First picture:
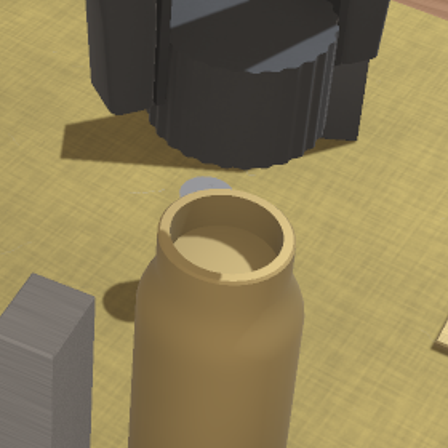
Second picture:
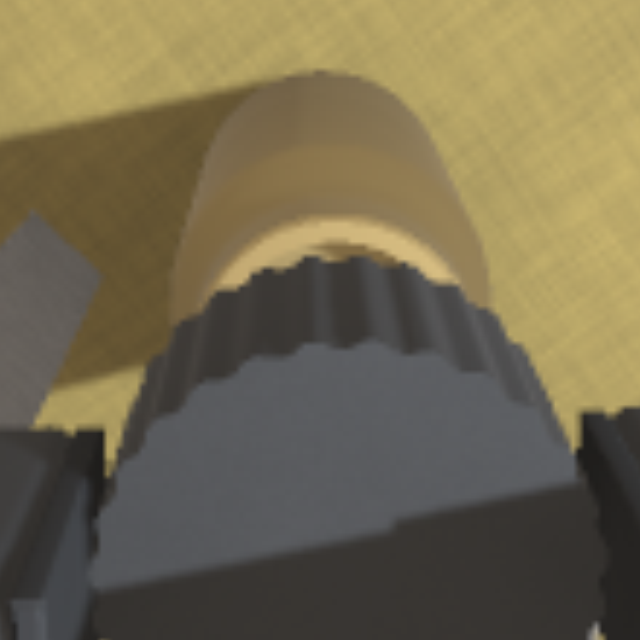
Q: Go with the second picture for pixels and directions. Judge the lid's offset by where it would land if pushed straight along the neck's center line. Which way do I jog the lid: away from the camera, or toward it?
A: away
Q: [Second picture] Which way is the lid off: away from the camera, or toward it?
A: toward
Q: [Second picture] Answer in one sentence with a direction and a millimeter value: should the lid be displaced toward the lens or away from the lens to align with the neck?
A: It should be displaced 0.8 mm away from the lens.
